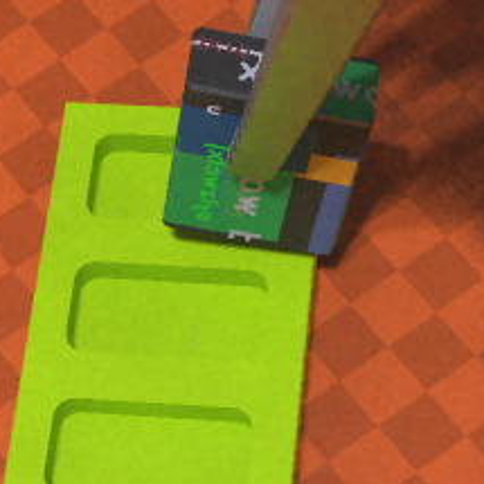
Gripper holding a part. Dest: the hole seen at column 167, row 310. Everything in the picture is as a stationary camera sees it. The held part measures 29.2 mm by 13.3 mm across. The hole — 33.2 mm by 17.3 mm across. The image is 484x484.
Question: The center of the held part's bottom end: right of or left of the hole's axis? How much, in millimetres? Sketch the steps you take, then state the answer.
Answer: Bottom at (250, 213), hole at (167, 310)
Gap along the axis ≈ 3.8 mm
Pushed straight in, it lands at (252, 225)
Its miss has a component of 98.5 px right
Scale that way ≈ 5.87 px/mm
Offset = 98.5 / 5.87 = 16.8 mm
Answer: Right, 16.8 mm
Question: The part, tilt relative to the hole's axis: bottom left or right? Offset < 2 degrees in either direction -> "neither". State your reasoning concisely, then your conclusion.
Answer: Bottom at (250, 213)
10 mm back along its center line: (260, 174)
If it were straight, that would be at (246, 180)
The difference has a component of 14.4 px right
At about 6.09 px/mm, that's 14.4 / 6.09 = 2.4 mm
Its back end leans asin(2.4 / 10) = 14° that way, so its bottom points left
Answer: Left
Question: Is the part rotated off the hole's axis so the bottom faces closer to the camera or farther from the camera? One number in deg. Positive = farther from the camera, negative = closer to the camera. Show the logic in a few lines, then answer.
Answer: Bottom at (250, 213)
10 mm back along its center line: (260, 174)
If it were straight, that would be at (246, 180)
The difference has a component of 5.3 px farther from the camera
At about 5.21 px/mm, that's 5.3 / 5.21 = 1.0 mm
Its back end leans asin(1.0 / 10) = 6° that way, so its bottom points closer to the camera
Answer: -6
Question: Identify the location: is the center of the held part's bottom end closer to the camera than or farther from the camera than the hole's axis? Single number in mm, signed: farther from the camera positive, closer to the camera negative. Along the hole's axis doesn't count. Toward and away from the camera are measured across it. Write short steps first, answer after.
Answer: Bottom at (250, 213), hole at (167, 310)
Gap along the axis ≈ 3.8 mm
Pushed straight in, it lands at (252, 225)
Its miss has a component of 69.5 px farther from the camera
Scale that way ≈ 5.13 px/mm
Offset = 69.5 / 5.13 = 13.5 mm
Answer: 13.5
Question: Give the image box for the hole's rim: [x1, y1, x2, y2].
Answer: [63, 260, 269, 362]
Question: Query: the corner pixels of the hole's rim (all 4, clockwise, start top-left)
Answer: (77, 260), (269, 271), (259, 362), (63, 350)
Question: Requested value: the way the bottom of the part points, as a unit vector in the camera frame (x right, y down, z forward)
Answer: [-0.17, 0.47, 0.86]
